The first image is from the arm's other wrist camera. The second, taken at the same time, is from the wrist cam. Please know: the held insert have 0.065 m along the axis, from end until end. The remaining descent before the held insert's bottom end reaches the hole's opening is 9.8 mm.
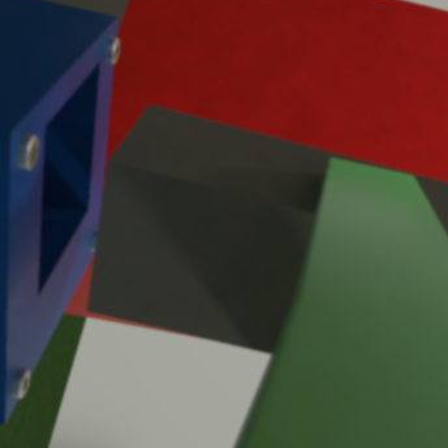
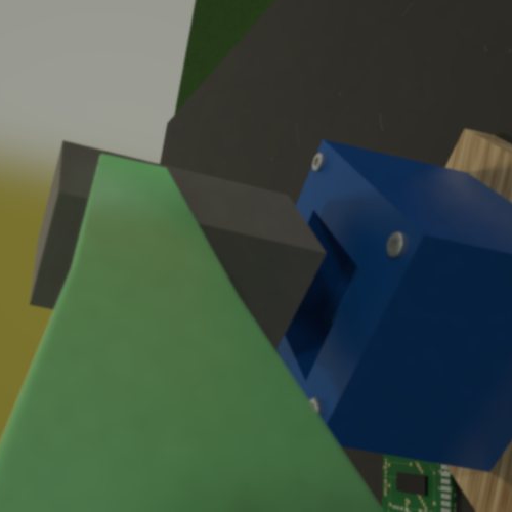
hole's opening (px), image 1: [70, 174]
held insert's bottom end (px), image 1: [119, 203]
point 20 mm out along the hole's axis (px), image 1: [172, 196]
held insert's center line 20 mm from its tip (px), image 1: [218, 228]
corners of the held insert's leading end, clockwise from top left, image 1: [149, 103], [128, 235], [86, 311], [107, 160]
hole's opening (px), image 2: [309, 291]
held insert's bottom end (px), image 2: [281, 271]
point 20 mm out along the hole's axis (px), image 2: [241, 277]
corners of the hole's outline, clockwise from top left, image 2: [313, 209], [359, 268], [305, 381], [272, 308]
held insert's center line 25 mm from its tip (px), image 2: [194, 252]
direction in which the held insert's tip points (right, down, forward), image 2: [0.97, 0.21, 0.15]
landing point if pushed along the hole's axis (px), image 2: [315, 278]
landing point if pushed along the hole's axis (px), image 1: [69, 193]
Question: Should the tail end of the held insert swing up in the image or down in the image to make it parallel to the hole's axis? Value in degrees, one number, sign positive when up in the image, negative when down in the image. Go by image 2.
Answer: -1.0
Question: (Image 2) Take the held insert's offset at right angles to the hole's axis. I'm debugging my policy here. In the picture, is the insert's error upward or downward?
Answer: Upward
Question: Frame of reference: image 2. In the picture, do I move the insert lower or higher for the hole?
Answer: Move it lower in the picture.
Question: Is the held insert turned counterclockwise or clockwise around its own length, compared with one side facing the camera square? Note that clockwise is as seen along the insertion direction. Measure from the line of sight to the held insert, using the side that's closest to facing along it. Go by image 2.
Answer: clockwise
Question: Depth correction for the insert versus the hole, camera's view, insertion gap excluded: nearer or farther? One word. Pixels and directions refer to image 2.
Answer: farther
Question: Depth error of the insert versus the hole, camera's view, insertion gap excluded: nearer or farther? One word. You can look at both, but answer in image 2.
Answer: nearer
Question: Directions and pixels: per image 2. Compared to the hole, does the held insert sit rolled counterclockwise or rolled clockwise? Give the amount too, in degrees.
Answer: 2.6° clockwise
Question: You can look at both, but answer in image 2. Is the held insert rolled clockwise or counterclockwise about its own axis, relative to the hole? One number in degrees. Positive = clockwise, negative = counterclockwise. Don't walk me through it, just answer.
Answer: +2.6
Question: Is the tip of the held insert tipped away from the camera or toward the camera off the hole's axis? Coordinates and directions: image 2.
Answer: away
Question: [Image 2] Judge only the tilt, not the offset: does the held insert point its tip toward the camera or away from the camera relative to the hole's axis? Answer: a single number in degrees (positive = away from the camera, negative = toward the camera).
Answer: +2.3
